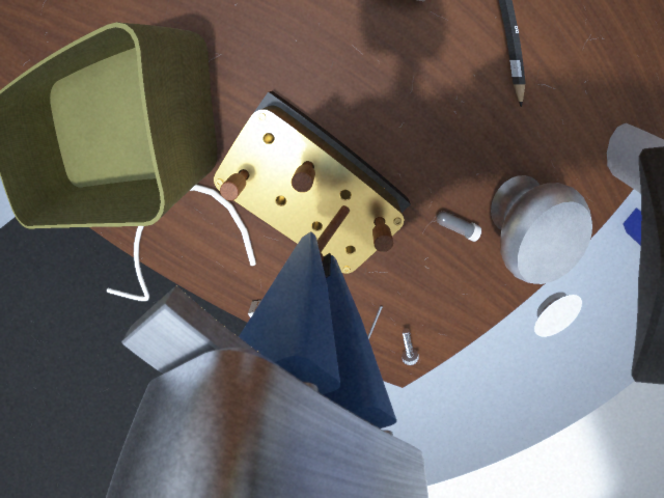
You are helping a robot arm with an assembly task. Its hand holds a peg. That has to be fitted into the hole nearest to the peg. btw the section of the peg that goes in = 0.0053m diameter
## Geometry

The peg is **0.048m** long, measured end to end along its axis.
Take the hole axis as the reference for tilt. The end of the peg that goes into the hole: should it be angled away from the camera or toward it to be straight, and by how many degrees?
Away from the camera, 19.5°

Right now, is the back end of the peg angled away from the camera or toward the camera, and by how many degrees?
Away from the camera, 19.5 degrees

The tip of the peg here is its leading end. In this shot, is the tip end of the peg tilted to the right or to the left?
It's tilted to the right.

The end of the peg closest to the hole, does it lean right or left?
It leans right.

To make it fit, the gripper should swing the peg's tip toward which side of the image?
Left
